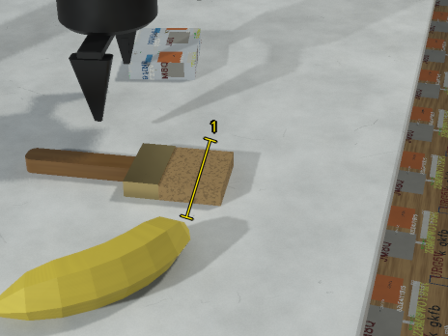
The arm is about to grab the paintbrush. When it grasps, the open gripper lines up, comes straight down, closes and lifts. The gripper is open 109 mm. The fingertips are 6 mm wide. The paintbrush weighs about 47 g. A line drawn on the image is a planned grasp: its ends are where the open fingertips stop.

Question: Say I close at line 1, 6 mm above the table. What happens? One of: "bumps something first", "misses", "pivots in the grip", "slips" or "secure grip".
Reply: secure grip
